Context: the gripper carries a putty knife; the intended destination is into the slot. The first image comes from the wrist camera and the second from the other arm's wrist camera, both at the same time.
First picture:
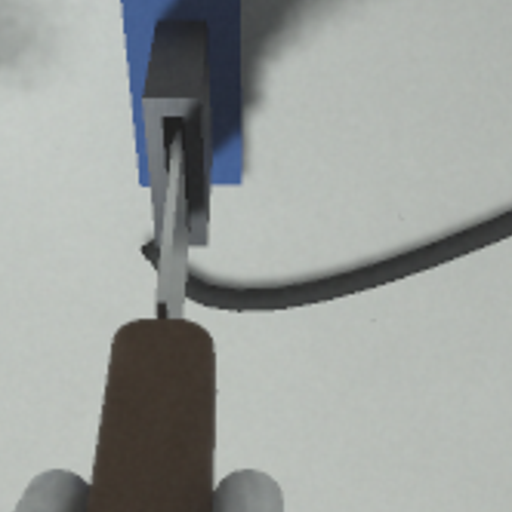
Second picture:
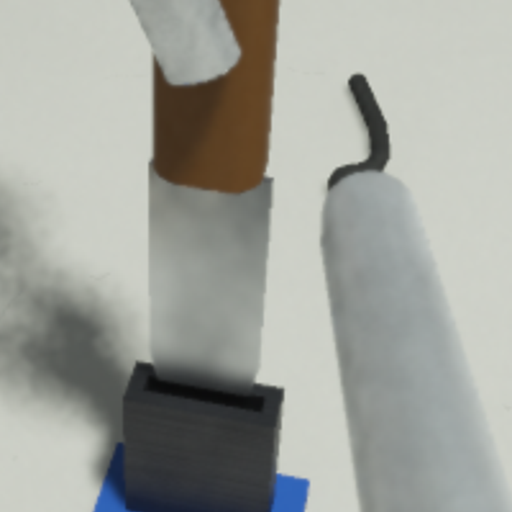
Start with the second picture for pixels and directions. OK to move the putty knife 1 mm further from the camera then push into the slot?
No. That move goes the wrong way. Move the putty knife 1 mm nearer to the camera. Then push it straight in.

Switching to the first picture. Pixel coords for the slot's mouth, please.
(176, 177)

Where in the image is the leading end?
(182, 177)

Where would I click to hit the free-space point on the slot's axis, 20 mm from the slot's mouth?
(170, 236)

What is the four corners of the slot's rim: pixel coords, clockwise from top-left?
(161, 116), (183, 116), (190, 232), (170, 232)

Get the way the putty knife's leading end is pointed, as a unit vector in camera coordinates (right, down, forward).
[-0.01, -0.73, 0.68]

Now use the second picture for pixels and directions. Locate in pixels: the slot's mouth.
(204, 393)

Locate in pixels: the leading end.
(203, 386)

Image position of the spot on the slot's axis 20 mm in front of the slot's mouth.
(206, 320)

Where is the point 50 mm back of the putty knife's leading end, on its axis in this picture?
(210, 184)

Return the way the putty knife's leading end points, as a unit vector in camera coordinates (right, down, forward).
[-0.04, 0.77, 0.63]

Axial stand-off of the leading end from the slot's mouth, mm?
1 mm

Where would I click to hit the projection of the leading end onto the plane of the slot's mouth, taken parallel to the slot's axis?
(203, 389)

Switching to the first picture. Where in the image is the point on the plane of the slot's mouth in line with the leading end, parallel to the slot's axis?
(182, 175)
